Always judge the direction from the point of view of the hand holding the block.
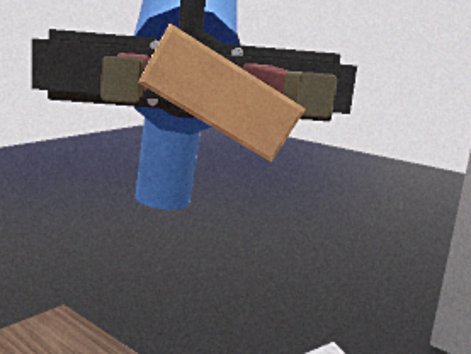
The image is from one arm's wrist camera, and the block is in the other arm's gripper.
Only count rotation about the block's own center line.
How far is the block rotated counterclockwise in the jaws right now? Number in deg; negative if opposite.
26.2

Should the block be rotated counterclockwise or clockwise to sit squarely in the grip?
clockwise
